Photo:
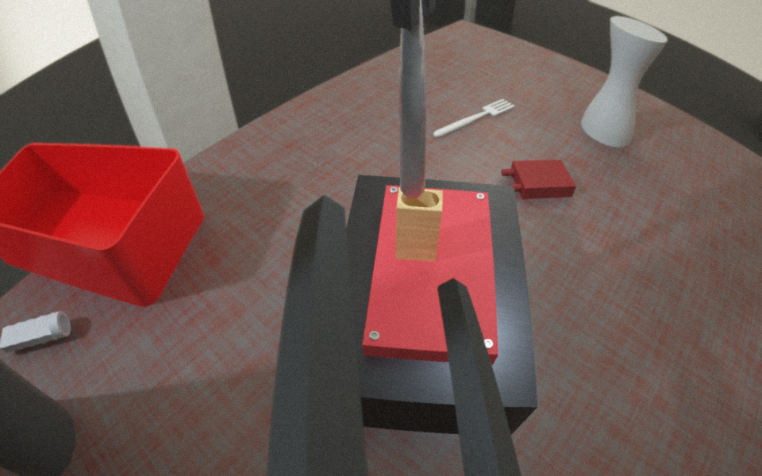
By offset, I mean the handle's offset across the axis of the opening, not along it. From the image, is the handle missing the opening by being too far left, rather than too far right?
Yes
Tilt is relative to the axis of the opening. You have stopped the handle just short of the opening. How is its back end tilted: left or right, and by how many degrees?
Left, 2°
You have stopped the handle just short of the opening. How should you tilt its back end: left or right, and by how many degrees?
Right, 2°
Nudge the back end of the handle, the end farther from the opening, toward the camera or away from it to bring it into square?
Toward the camera
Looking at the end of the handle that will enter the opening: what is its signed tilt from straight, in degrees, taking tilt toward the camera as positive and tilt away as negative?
10°
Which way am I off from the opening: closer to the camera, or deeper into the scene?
Closer to the camera.
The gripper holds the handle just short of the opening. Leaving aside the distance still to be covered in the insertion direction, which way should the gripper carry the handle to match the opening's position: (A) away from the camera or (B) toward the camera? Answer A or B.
A
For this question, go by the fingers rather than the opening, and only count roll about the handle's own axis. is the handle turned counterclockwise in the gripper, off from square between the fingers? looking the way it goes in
yes
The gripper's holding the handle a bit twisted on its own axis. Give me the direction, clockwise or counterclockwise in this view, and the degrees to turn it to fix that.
Clockwise, 18°
